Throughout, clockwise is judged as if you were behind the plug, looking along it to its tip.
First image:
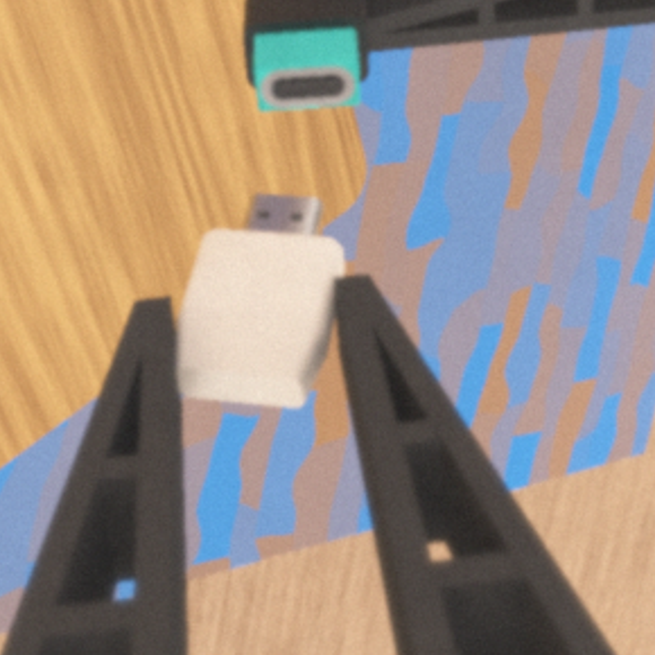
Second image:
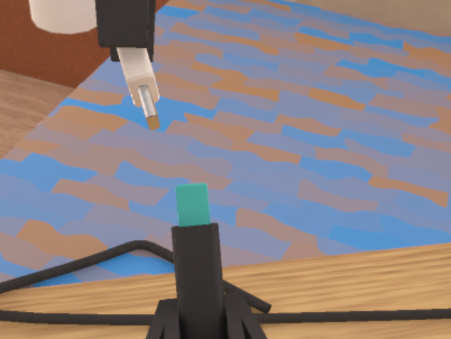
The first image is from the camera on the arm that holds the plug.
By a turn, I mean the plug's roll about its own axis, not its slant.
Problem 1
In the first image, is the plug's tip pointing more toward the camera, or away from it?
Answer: Away
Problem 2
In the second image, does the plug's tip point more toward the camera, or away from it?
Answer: Toward
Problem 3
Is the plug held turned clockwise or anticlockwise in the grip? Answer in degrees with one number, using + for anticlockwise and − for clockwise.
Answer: 3
